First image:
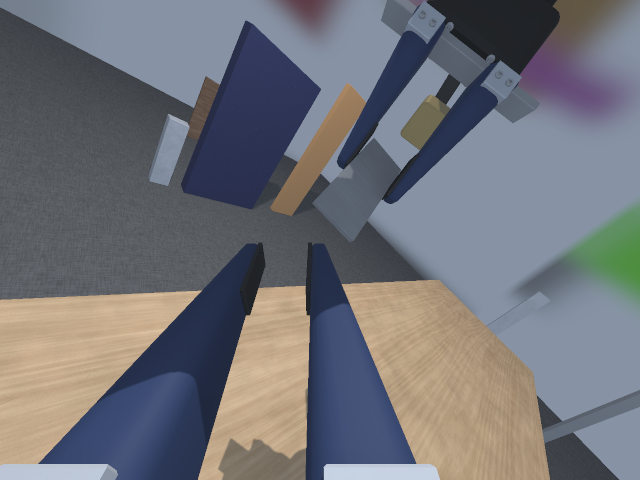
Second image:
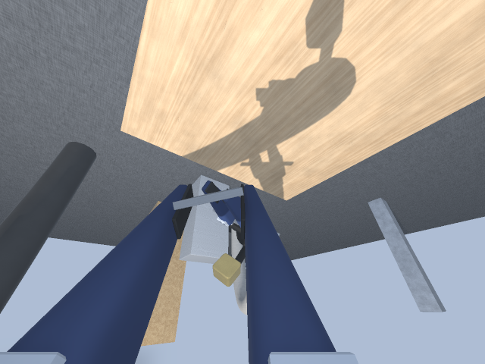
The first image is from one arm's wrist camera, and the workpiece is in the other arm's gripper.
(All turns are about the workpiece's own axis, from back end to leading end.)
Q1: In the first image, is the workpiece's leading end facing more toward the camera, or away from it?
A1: Toward
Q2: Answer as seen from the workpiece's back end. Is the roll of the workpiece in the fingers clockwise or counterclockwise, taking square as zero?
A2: Counterclockwise
